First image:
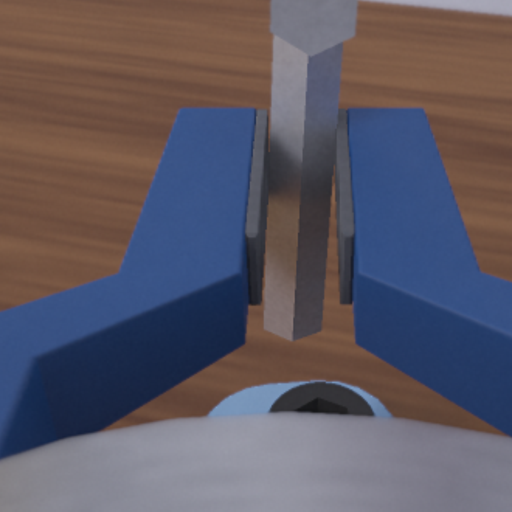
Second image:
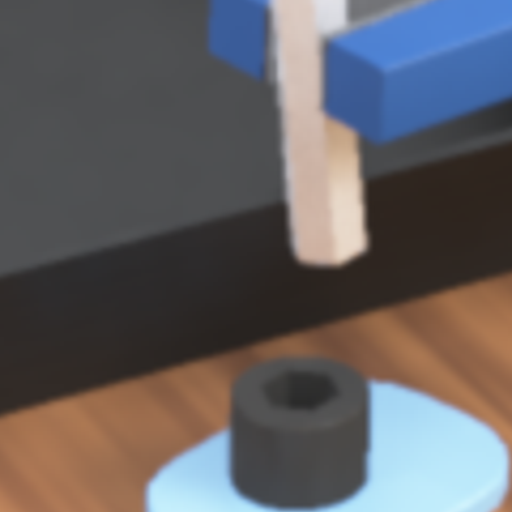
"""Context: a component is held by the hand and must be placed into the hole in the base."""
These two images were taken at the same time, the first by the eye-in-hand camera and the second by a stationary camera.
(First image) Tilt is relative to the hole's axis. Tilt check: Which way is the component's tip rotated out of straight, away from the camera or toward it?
The tip is rotated 4° toward the camera.
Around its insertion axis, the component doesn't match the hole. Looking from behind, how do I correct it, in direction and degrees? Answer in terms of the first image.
Counter-clockwise by 6°
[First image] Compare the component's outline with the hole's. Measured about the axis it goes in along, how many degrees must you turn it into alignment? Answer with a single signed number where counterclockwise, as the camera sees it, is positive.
+6 degrees
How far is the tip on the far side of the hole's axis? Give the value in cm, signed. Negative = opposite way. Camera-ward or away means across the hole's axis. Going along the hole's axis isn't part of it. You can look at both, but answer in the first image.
-0.05
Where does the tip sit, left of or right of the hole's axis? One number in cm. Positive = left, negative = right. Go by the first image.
0.42
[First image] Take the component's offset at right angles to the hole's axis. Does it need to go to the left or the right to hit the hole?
right
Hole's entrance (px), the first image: (321, 422)
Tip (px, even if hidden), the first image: (292, 322)
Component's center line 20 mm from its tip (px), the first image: (299, 195)
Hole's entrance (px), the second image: (300, 390)
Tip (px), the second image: (329, 249)
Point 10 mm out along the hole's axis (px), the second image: (300, 316)
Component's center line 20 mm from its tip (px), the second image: (316, 99)
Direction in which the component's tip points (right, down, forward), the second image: [0.01, 0.92, 0.39]
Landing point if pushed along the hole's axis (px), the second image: (327, 402)
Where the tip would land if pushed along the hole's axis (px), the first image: (292, 425)
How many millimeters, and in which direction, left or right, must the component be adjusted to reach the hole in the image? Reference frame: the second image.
3.2 mm, left
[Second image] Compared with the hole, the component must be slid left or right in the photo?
Left
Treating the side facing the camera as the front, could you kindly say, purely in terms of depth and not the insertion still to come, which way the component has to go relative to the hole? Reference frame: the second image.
Toward the back
